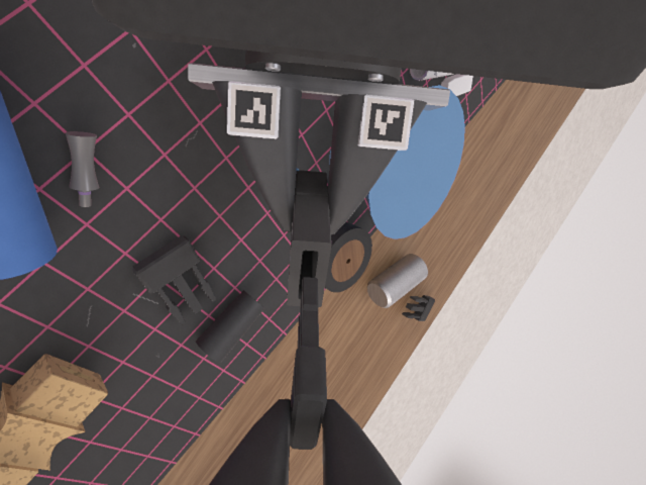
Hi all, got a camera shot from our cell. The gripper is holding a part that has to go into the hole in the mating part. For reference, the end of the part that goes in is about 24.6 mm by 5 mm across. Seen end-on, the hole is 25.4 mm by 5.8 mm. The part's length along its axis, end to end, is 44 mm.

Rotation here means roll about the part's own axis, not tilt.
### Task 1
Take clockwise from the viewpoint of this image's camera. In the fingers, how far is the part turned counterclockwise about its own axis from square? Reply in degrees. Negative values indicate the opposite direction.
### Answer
-4
